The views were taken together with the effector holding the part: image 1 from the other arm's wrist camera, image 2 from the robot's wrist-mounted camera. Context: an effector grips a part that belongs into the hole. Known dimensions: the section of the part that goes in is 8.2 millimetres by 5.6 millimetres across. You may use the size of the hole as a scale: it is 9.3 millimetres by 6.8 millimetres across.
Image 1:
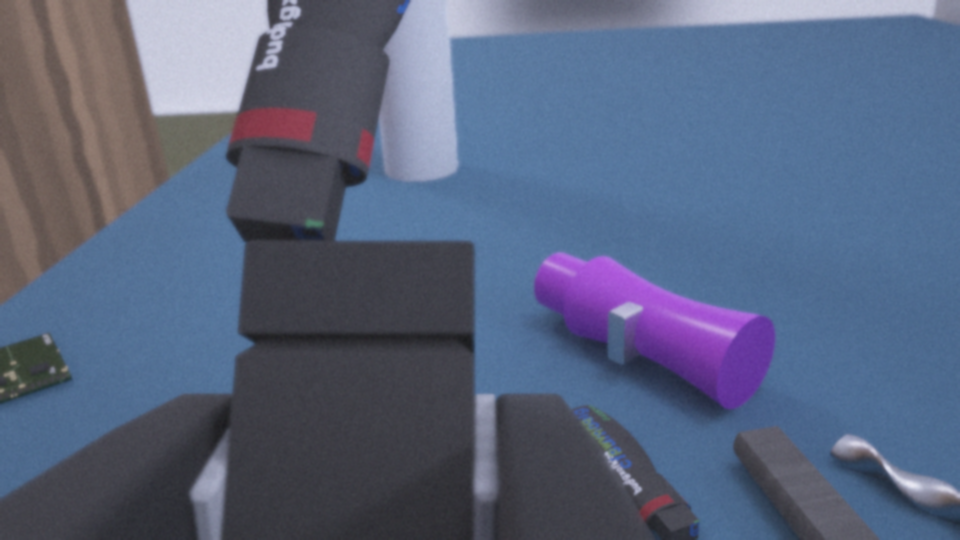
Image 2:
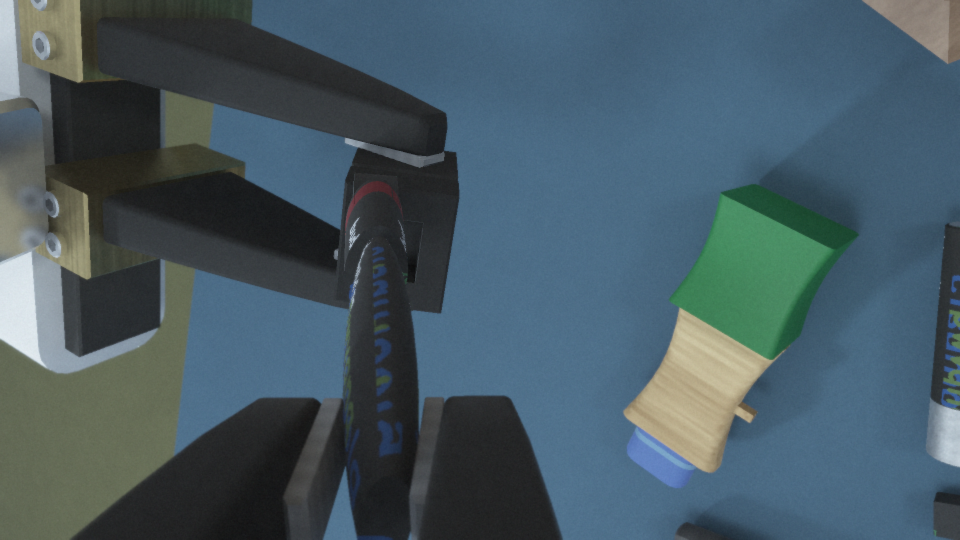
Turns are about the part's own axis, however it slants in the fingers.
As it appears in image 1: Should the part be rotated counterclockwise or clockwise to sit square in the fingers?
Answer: Clockwise
